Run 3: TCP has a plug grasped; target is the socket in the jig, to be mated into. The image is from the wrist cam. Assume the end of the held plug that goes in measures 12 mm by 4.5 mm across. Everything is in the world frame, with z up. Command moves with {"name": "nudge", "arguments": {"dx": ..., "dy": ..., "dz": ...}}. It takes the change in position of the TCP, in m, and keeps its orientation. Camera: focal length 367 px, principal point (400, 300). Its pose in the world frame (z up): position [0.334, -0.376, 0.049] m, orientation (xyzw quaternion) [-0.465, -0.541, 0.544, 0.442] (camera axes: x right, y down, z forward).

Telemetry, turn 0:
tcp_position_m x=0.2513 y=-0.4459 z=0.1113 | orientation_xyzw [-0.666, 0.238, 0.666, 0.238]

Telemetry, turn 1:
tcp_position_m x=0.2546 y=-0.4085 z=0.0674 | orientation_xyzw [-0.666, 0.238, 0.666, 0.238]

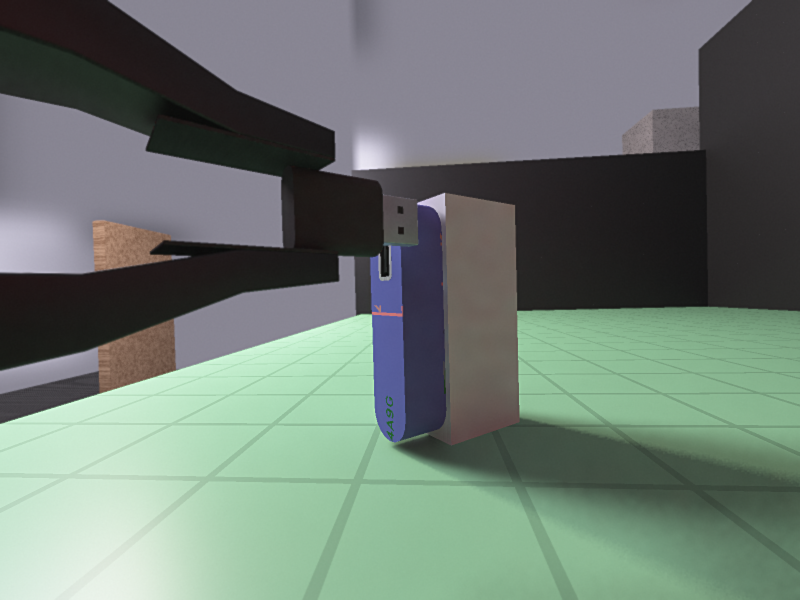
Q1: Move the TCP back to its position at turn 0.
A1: {"name": "nudge", "arguments": {"dx": -0.0033, "dy": -0.0374, "dz": 0.0439}}

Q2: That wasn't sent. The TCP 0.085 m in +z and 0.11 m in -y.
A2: {"name": "nudge", "arguments": {"dx": 0.0000, "dy": -0.1100, "dz": 0.0850}}
